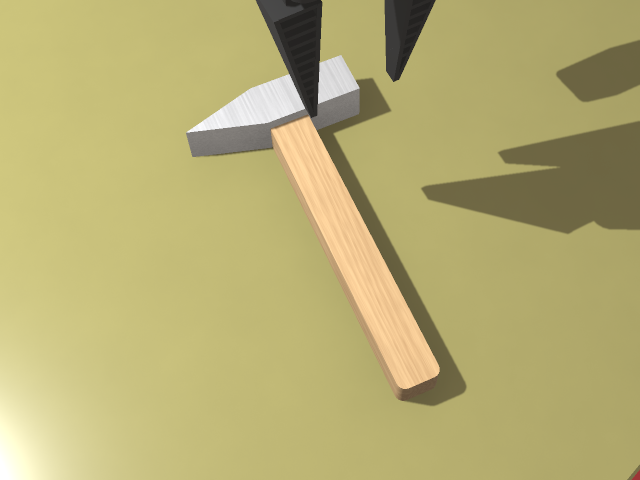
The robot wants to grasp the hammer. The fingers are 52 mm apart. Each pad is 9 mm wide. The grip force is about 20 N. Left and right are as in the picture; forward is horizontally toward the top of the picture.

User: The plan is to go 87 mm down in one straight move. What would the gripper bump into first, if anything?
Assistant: The hammer
